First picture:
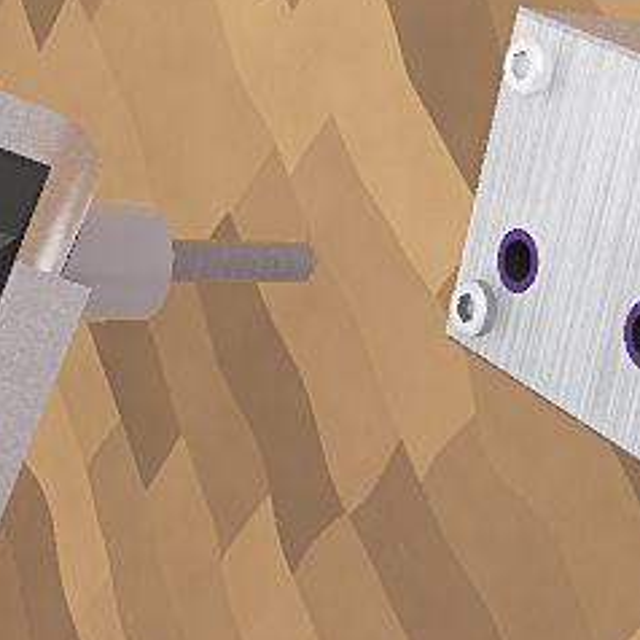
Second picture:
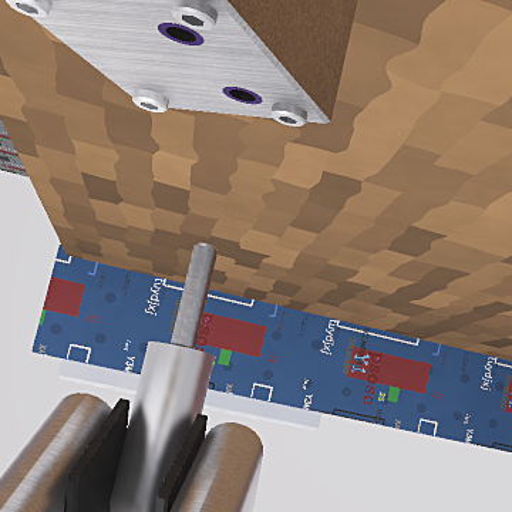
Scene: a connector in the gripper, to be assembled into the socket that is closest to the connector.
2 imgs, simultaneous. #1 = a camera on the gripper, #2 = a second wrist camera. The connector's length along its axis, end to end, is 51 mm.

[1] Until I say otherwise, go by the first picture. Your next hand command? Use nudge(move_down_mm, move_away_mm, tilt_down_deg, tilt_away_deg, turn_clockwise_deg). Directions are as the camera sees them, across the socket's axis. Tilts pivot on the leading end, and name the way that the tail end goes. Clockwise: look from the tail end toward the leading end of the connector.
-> nudge(-0.2, 0.2, 0, 0, 0)
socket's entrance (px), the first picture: [517, 260]
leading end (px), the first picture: [307, 261]
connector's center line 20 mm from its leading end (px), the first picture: [124, 260]
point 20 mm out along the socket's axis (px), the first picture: [365, 260]
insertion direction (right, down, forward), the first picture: [0.77, 0.08, 0.63]
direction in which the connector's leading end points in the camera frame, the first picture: [0.77, 0.09, 0.63]
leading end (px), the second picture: [206, 245]
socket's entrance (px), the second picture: [242, 95]
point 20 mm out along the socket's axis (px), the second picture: [216, 205]
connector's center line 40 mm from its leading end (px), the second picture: [150, 481]
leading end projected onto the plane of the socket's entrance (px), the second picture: [242, 94]
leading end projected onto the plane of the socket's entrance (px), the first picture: [519, 262]
